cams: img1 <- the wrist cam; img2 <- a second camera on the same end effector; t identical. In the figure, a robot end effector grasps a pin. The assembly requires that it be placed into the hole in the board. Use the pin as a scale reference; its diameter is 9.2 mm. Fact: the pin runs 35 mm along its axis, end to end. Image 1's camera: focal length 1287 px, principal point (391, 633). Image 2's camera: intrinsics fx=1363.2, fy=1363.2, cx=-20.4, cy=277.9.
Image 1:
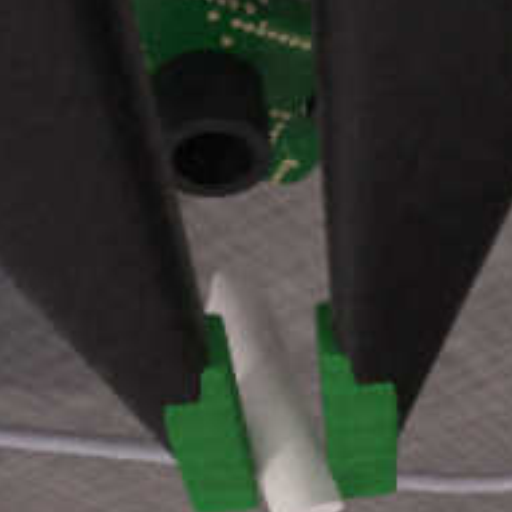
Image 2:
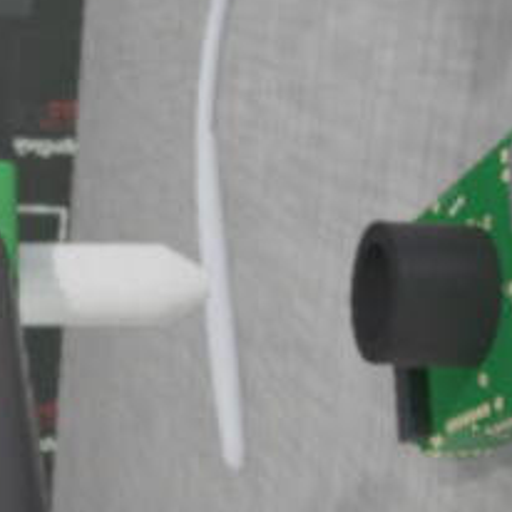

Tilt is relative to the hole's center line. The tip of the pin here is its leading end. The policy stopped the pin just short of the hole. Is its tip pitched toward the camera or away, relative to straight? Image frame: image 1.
Its tip is pitched toward the camera.
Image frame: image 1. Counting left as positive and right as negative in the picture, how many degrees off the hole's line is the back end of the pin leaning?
-13°
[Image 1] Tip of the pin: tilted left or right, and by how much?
Left by 13°
